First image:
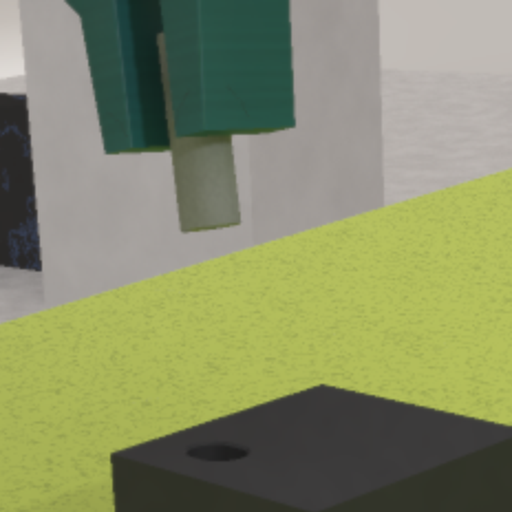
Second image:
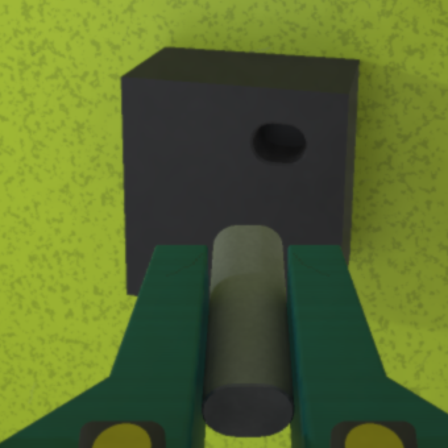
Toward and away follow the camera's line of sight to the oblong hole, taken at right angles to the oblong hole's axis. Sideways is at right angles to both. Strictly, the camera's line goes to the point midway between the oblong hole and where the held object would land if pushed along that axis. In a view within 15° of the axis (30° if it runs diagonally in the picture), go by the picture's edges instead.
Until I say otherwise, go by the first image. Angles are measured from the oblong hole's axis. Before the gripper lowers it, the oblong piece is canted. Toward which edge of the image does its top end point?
Left
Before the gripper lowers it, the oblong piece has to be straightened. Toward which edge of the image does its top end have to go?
Right
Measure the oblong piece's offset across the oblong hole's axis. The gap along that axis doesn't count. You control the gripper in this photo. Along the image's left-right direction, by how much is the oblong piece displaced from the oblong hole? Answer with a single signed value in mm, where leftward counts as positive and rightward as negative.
-1 mm
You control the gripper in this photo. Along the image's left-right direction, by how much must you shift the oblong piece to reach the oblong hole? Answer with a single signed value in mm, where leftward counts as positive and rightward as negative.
+1 mm
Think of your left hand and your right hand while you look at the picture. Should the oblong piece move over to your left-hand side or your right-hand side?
It should move over to the left-hand side.
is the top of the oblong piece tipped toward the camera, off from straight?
no
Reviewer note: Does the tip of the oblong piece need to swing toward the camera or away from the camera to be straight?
The tip needs to swing 14° away from the camera.
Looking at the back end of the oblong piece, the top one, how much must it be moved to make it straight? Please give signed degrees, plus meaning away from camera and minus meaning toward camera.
-14°
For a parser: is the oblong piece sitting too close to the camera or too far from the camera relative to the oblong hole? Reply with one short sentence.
It is too far from the camera.
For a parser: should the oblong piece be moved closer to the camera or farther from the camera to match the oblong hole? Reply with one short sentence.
It should be moved closer to the camera.
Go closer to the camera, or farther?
Closer.
